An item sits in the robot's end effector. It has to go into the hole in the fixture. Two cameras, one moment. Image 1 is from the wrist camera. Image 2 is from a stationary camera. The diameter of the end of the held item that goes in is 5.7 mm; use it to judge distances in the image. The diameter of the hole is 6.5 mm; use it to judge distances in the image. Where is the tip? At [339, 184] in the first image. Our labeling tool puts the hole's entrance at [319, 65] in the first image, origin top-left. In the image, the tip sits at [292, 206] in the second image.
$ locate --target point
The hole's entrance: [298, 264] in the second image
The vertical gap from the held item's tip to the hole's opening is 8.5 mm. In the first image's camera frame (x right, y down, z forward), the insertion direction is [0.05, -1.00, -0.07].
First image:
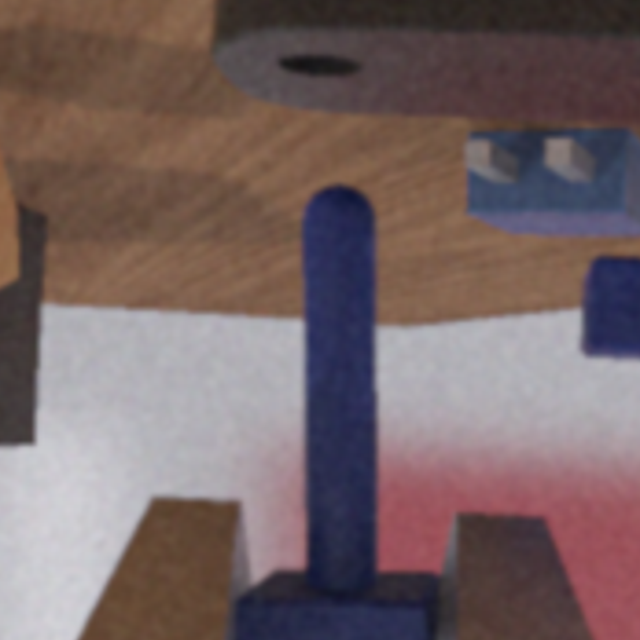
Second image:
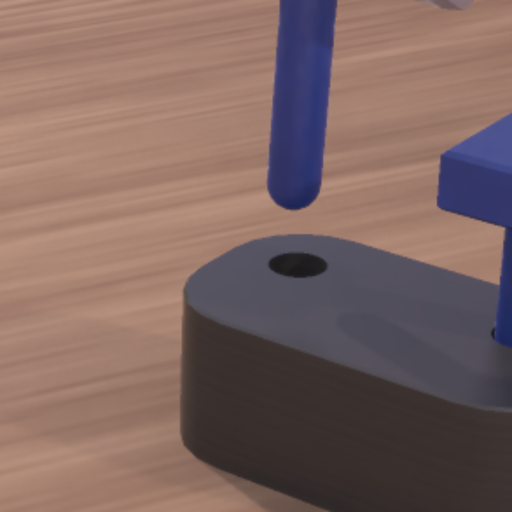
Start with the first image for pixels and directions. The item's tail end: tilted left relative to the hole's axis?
no
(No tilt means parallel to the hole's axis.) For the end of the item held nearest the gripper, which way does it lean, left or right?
right
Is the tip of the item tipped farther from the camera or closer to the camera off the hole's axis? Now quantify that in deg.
closer, 1.2°
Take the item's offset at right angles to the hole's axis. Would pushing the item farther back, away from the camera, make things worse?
Yes
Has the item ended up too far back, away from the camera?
Yes
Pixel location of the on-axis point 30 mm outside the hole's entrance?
[297, 462]
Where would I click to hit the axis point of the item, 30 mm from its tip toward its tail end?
[341, 571]
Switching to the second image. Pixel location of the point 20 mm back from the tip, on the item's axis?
[306, 29]
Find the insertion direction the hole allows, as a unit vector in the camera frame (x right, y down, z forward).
[0.01, 0.88, 0.48]
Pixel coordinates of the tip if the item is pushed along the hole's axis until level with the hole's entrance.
[288, 280]
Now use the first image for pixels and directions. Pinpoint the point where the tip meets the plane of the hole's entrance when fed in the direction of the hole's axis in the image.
[345, 78]
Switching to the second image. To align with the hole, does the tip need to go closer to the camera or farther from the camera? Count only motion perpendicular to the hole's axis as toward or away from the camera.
farther
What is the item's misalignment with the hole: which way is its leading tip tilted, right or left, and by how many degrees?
Left, 1.7 degrees
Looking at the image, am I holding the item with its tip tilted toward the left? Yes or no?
Yes
